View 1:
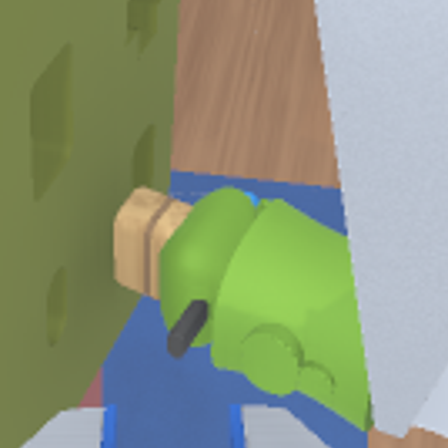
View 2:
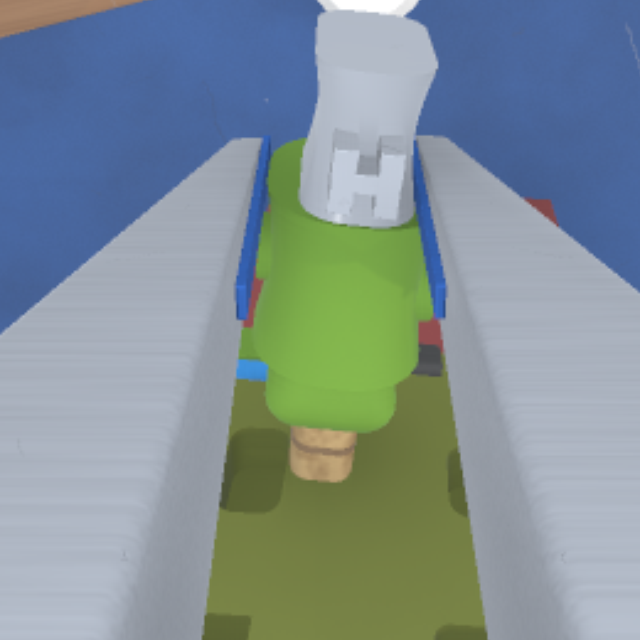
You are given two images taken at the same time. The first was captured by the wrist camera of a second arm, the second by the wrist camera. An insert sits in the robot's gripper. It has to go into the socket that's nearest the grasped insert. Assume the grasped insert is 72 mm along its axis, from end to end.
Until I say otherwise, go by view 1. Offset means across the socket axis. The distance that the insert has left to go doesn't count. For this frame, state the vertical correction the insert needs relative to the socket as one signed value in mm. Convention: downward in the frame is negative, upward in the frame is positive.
+10.7 mm

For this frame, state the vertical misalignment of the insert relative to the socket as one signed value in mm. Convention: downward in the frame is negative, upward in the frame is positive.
-10.7 mm

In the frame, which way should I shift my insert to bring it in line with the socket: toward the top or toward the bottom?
top

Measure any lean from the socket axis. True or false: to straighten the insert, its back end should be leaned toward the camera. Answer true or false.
false

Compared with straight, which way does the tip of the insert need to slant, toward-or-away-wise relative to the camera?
Toward the camera

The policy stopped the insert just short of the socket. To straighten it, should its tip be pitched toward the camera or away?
Its tip should be pitched toward the camera.

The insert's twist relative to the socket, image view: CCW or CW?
CCW

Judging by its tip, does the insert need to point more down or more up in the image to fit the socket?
down

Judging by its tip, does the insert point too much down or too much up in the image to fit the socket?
up

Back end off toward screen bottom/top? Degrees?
Toward screen bottom, 5°

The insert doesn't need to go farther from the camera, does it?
Yes, it does.

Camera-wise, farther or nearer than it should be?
Nearer
